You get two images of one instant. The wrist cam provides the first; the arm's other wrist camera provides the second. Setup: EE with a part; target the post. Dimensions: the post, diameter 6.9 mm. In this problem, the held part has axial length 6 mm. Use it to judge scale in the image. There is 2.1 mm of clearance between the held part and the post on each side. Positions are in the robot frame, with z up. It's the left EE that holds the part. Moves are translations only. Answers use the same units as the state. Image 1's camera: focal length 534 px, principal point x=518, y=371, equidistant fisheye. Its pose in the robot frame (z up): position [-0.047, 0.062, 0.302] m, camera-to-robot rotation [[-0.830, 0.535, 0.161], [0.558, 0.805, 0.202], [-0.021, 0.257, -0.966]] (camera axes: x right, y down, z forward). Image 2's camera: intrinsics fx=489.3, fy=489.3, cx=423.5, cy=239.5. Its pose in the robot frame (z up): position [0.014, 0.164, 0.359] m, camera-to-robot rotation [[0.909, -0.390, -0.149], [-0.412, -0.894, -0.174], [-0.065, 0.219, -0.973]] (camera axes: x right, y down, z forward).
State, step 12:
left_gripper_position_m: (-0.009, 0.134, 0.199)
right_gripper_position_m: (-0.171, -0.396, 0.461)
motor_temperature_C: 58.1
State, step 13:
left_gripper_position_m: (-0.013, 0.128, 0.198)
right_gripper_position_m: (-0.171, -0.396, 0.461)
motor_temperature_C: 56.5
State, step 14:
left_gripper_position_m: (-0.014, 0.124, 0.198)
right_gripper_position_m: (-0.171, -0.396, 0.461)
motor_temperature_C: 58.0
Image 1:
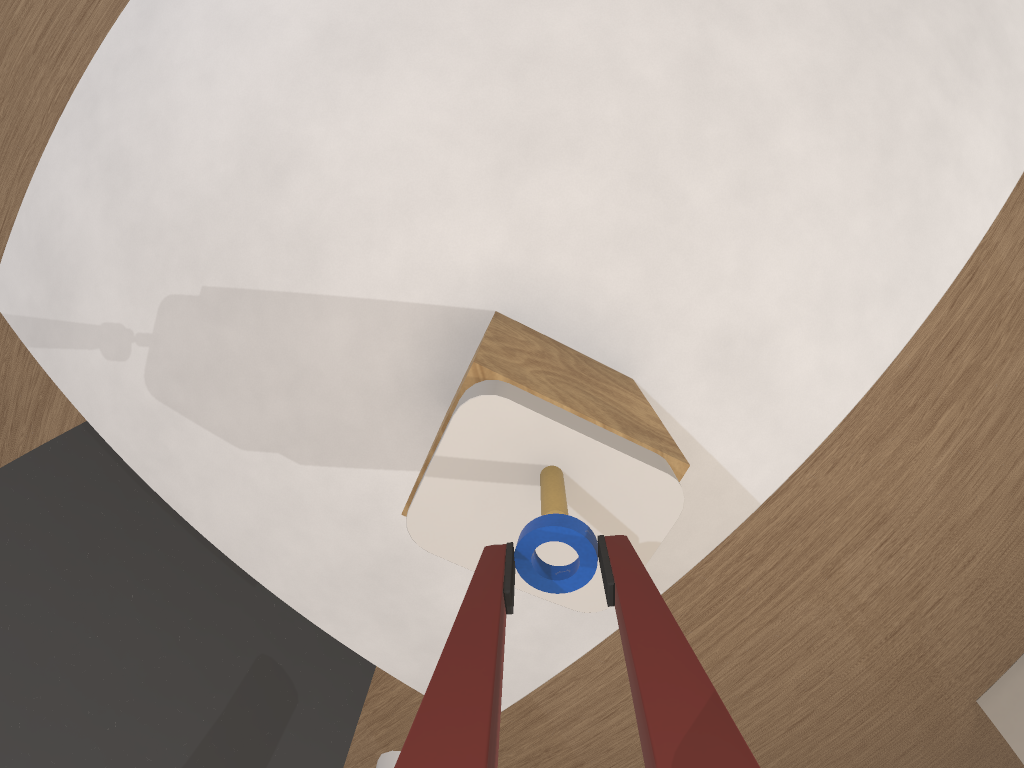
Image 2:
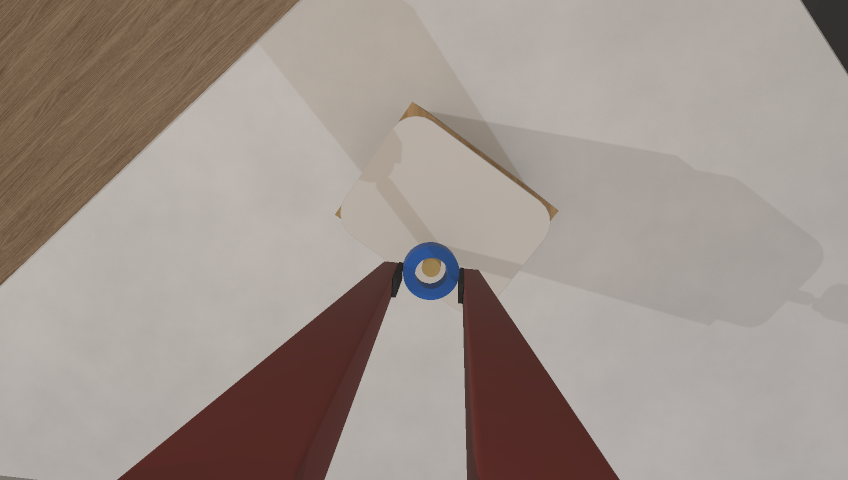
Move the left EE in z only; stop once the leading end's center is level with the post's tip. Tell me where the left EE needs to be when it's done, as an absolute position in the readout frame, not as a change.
(-0.014, 0.124, 0.190)
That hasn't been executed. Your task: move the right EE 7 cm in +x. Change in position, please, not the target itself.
(0.070, 0.000, 0.000)
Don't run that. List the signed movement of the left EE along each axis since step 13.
(-0.001, -0.004, 0.000)
